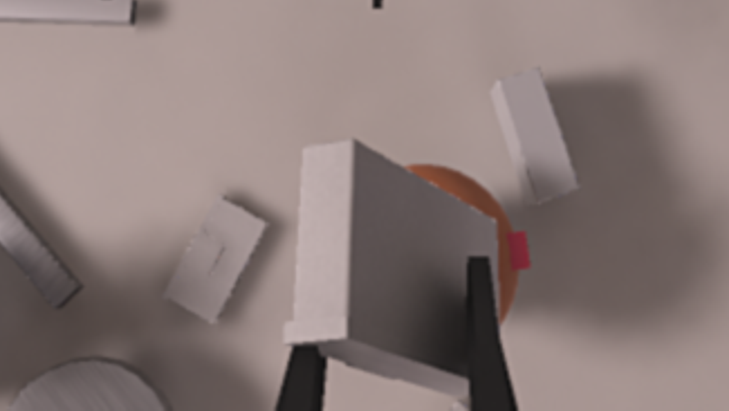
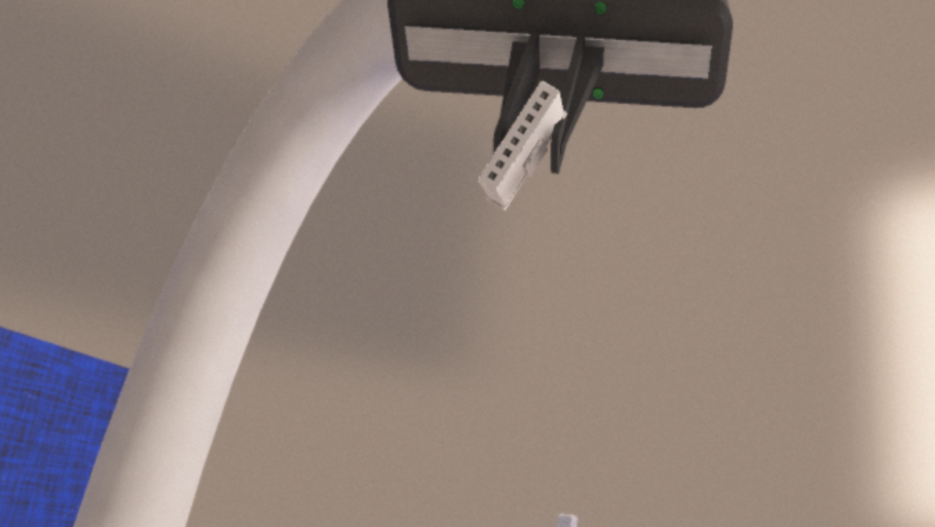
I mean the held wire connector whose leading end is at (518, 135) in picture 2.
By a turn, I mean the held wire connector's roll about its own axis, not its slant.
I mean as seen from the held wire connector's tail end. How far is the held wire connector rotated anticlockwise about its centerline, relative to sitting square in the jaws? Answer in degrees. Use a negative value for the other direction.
28
